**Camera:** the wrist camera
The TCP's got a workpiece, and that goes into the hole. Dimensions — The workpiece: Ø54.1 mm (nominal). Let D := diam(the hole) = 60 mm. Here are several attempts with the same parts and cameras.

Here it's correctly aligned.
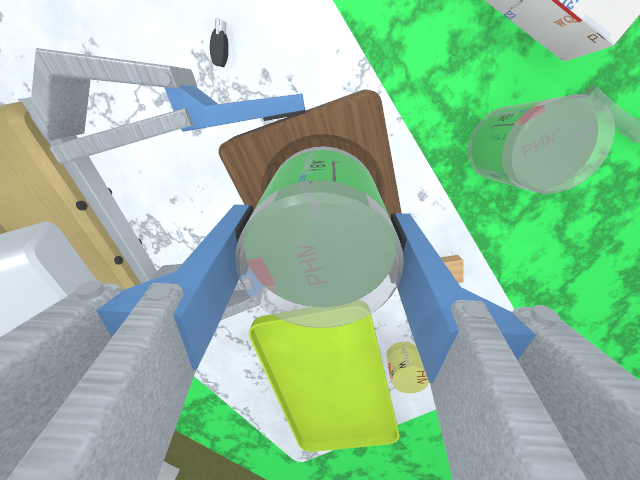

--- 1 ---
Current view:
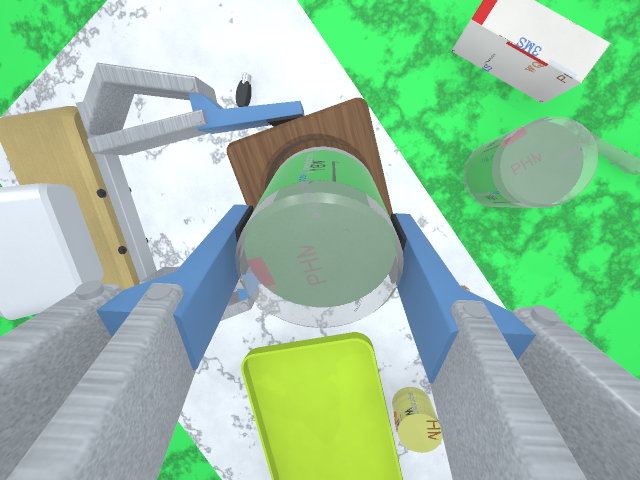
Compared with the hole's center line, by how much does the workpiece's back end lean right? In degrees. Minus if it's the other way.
+4
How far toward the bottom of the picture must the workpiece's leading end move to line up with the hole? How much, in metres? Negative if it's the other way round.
-0.0007
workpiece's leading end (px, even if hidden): [322, 200]
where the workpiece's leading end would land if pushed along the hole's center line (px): [324, 197]
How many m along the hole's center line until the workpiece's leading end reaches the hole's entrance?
Unclear when looking along the axis: about 0.0060 to 0.0210 m. A look from the side would settle it.

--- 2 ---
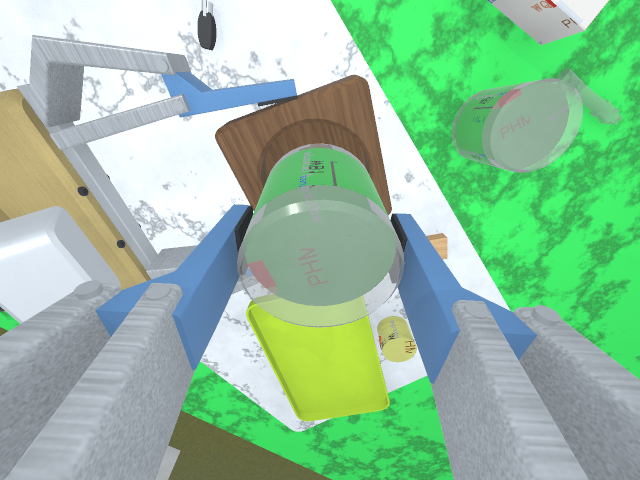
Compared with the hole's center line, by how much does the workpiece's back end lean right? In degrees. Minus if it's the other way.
0
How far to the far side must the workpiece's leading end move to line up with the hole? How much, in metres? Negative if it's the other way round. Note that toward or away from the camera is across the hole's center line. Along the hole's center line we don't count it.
-0.0025
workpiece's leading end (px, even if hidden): [319, 196]
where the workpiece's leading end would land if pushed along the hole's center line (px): [318, 186]
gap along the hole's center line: 0.0138 m

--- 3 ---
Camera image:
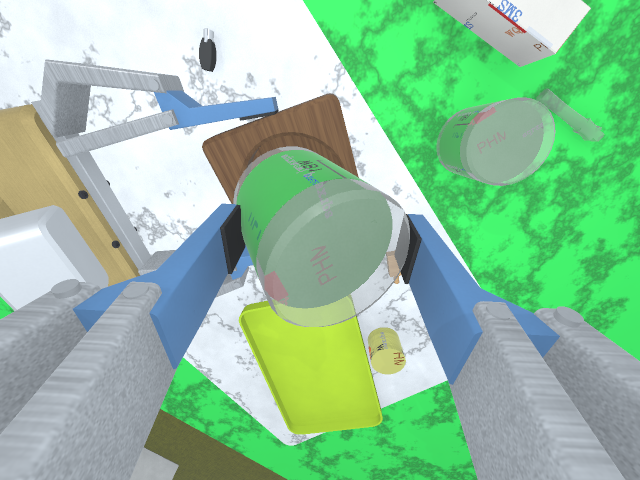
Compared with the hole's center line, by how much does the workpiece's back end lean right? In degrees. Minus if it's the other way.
+25
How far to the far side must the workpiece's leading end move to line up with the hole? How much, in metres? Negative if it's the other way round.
+0.0028
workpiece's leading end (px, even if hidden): [288, 201]
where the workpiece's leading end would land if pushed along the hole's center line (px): [293, 185]
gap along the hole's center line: 0.0236 m

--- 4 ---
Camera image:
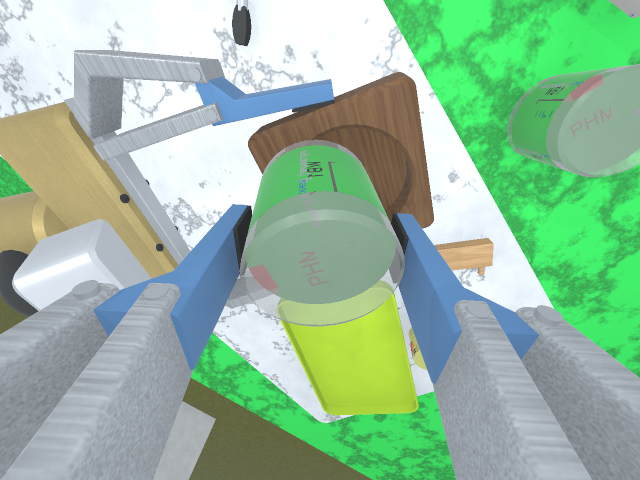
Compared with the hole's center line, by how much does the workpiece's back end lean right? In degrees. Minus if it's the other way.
+9
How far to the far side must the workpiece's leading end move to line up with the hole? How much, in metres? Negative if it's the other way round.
-0.0015
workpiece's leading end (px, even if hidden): [314, 192]
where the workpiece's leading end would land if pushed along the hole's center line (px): [315, 189]
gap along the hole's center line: 0.0042 m
